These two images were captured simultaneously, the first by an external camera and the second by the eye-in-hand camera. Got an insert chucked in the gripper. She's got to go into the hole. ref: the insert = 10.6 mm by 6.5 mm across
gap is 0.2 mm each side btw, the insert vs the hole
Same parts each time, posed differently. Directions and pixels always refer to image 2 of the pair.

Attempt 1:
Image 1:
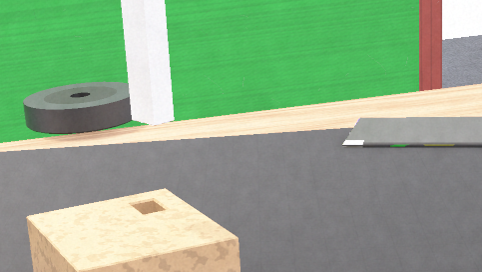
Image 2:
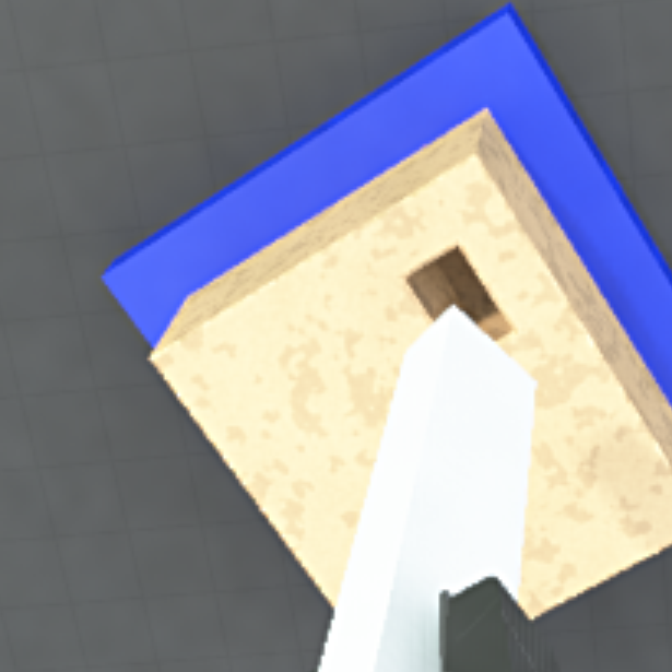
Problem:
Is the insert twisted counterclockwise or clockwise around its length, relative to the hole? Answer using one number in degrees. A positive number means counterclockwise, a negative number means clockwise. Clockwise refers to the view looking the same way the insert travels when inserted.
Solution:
+14
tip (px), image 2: (471, 365)
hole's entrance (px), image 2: (458, 306)
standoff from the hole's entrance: 23.6 mm

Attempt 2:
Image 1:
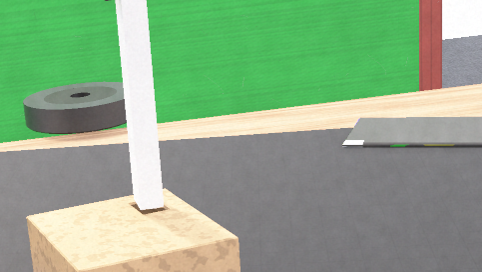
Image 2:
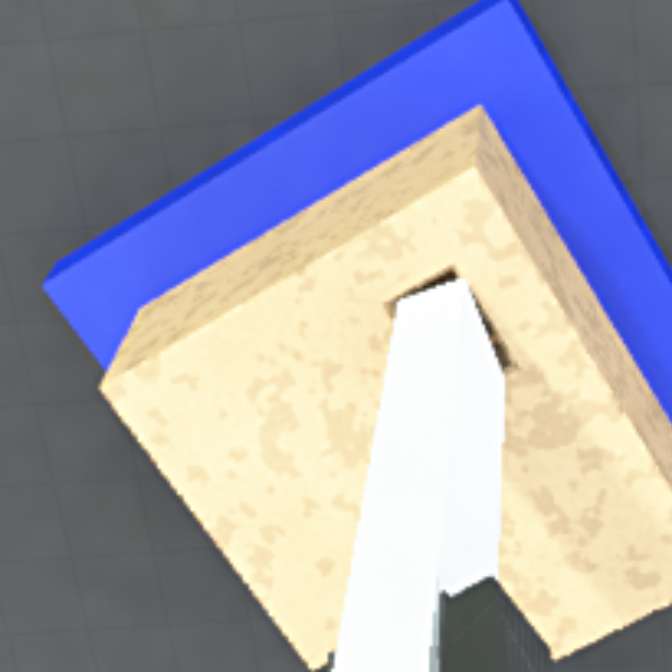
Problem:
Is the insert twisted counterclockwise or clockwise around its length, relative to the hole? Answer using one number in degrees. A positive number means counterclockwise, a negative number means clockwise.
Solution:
-11
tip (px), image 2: (452, 339)
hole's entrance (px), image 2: (452, 336)
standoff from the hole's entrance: 0.8 mm

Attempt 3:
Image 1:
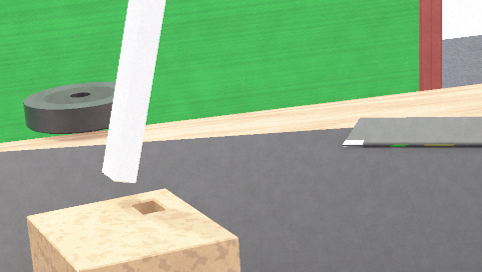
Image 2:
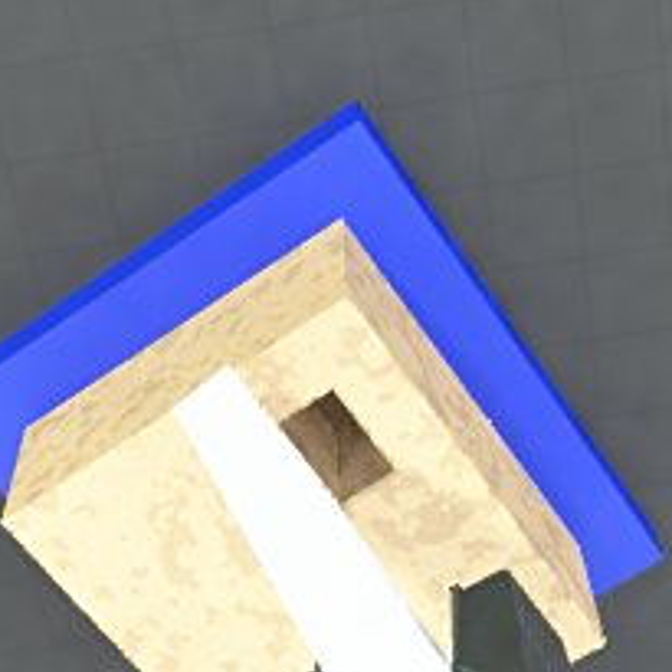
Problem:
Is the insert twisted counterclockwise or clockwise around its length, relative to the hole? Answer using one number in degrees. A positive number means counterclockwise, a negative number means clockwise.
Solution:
0
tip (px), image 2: (235, 428)
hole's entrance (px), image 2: (336, 450)
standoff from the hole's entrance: 6.4 mm

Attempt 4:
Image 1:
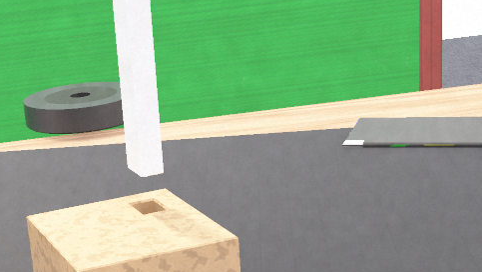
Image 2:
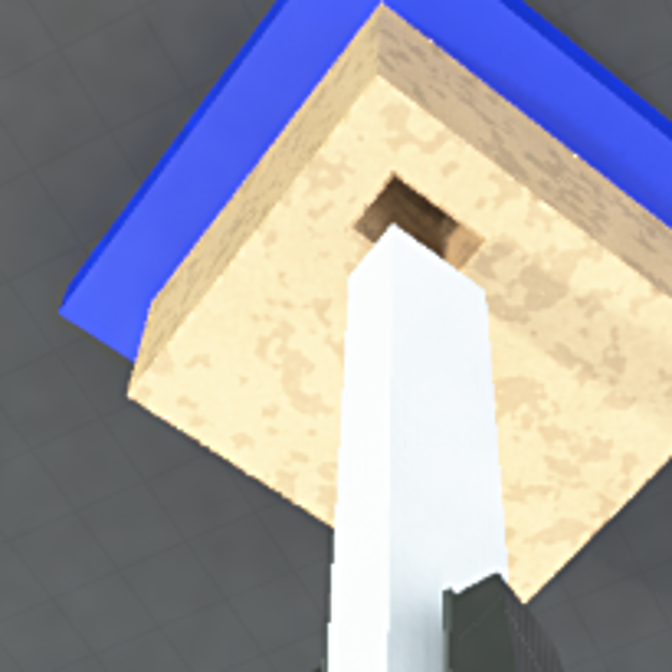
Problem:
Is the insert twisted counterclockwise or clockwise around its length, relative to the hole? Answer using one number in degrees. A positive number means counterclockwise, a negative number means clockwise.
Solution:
0
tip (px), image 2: (417, 282)
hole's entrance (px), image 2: (418, 237)
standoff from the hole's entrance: 10.2 mm

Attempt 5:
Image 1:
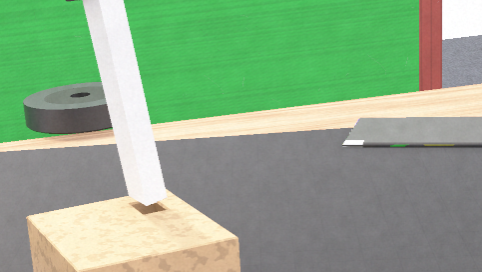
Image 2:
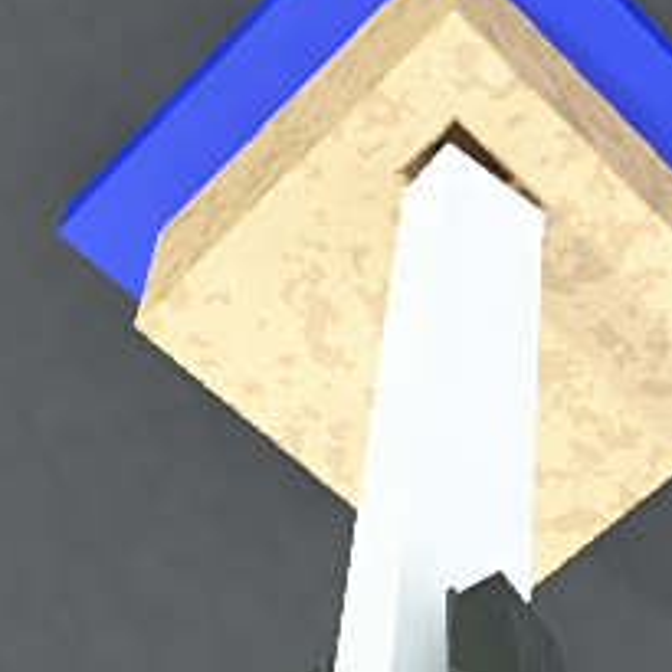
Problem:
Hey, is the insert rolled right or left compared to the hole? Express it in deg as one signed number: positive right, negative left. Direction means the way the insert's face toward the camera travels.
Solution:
-7
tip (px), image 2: (473, 201)
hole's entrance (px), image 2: (472, 190)
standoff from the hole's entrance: 2.5 mm

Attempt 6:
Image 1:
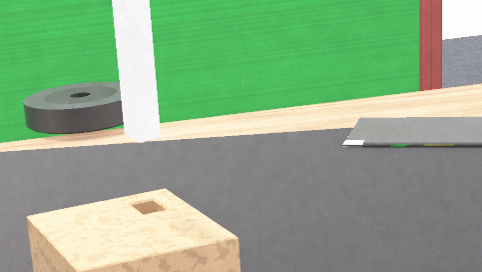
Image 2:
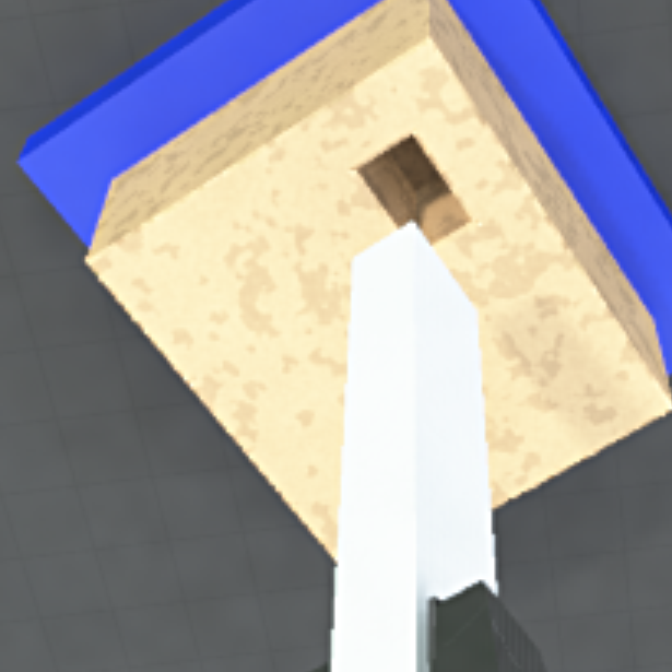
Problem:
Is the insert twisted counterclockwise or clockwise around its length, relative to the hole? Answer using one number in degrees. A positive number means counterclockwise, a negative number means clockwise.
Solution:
0
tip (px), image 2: (415, 283)
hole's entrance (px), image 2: (414, 197)
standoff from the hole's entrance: 19.7 mm
